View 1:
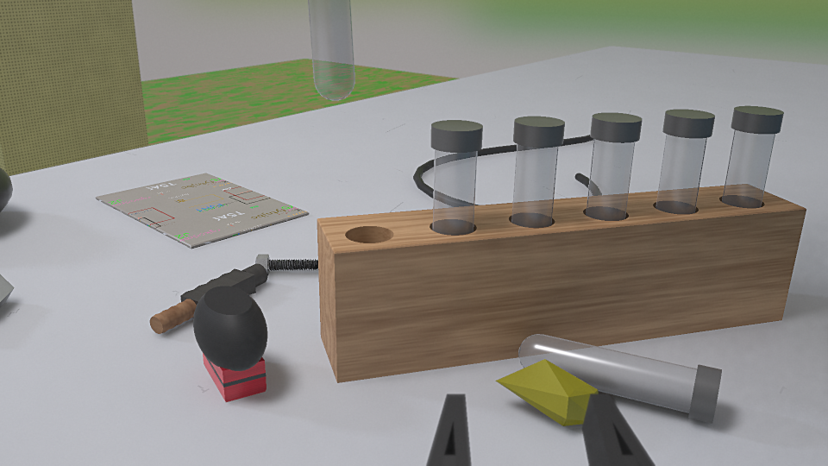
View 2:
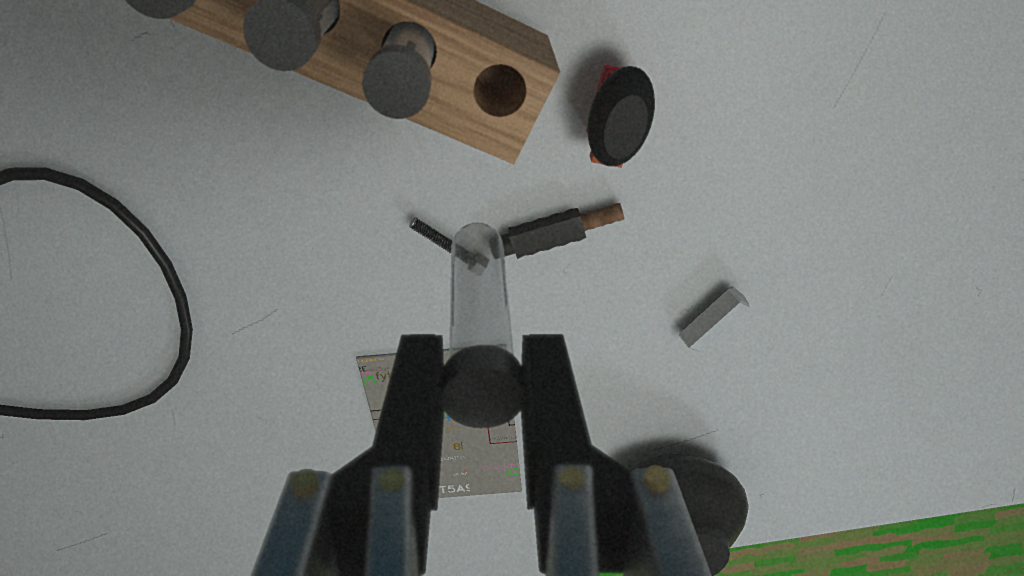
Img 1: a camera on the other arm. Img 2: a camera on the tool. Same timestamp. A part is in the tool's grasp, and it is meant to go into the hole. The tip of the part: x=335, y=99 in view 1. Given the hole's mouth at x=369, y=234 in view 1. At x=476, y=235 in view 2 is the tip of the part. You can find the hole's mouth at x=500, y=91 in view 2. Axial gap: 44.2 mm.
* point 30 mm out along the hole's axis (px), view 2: x=502, y=121
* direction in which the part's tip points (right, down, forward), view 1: [0.03, 0.94, 0.35]
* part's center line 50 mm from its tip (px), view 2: x=481, y=339
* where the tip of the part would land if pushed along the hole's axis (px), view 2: x=477, y=176
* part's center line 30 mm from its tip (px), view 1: x=330, y=19
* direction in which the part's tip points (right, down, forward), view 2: [-0.06, -0.58, 0.81]
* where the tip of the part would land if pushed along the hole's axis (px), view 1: x=338, y=208
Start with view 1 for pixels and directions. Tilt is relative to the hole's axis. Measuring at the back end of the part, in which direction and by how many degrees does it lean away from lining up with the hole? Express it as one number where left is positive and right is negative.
+3°
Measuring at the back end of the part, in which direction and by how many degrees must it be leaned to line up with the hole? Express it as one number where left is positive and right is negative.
-3°
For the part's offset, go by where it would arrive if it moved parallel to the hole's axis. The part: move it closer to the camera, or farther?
Closer
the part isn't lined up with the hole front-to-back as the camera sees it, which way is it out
back, away from the camera
